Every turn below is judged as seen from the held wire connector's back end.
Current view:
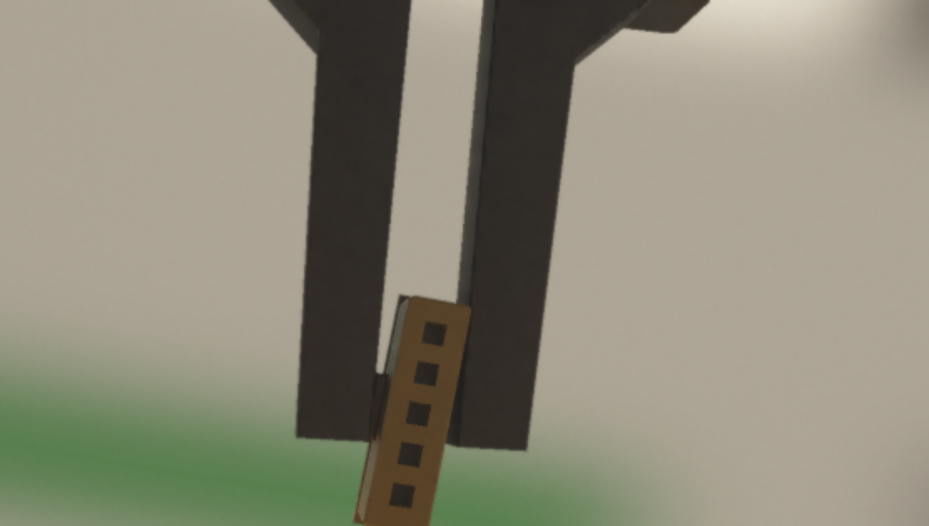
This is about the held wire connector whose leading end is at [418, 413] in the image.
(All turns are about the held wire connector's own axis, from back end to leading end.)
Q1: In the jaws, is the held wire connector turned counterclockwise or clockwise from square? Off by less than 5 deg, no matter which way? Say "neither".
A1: Counterclockwise
